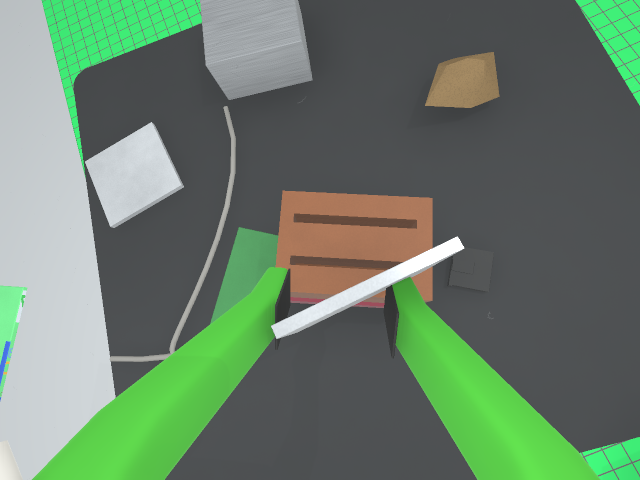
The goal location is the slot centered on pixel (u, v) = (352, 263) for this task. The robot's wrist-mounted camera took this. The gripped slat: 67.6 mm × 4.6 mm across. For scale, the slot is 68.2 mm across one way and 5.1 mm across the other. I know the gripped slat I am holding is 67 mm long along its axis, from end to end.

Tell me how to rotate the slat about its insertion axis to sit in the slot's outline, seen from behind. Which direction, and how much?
Clockwise, 29 degrees

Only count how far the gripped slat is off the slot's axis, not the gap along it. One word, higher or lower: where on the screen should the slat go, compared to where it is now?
higher

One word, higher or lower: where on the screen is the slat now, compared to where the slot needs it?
lower

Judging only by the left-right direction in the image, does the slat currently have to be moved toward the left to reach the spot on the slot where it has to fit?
Yes

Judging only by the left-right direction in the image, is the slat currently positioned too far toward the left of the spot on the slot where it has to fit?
No

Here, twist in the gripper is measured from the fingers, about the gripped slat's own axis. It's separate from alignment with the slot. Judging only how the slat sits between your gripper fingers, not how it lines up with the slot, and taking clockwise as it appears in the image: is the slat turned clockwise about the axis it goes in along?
No

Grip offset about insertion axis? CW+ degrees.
-29°

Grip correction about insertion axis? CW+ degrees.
+29°
